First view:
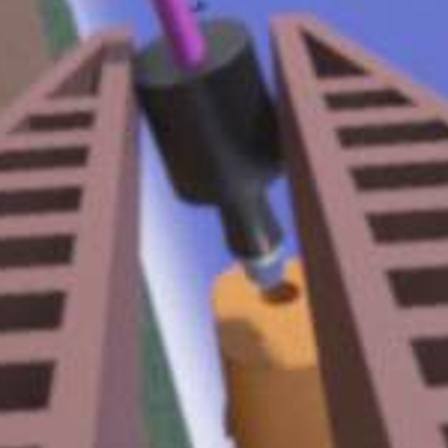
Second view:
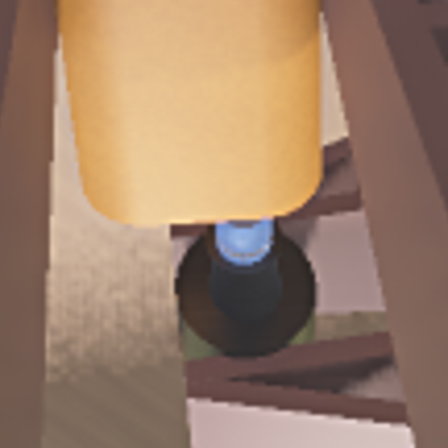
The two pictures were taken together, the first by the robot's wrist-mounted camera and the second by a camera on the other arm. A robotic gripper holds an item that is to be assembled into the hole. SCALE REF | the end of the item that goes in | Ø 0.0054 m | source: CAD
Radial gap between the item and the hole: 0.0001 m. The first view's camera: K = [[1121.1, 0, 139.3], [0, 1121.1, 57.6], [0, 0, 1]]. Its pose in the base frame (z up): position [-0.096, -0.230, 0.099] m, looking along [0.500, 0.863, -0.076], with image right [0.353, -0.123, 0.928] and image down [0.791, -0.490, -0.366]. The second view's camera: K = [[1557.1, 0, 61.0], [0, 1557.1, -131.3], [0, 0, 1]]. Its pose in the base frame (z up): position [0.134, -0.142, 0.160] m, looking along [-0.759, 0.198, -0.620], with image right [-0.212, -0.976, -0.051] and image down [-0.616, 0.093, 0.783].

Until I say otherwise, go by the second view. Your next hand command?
Swing the item's tail end 10° closer to the camera, pivoting on its leading end. Shift the item 6.9 mm left and 1.5 mm closer to the camera. Then slide it straight in.
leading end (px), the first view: [268, 276]
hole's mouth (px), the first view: [279, 292]
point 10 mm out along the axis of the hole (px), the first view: [271, 229]
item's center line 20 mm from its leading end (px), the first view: [220, 141]
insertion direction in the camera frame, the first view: [0.15, 0.89, 0.42]
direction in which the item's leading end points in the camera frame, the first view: [0.32, 0.85, 0.41]
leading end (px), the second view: [242, 209]
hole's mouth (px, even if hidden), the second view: [165, 171]
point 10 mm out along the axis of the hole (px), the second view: [171, 240]
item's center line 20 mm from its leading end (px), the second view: [245, 304]
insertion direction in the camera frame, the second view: [-0.10, -0.78, -0.62]
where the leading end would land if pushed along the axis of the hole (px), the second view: [239, 153]
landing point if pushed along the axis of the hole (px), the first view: [275, 328]
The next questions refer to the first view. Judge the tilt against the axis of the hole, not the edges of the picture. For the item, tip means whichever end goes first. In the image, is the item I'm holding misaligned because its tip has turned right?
Yes
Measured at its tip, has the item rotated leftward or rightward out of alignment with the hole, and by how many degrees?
Rightward, 10°
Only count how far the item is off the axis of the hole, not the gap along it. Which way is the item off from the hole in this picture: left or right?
left
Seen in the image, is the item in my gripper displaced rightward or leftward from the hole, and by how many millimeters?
Leftward, 1.1 mm
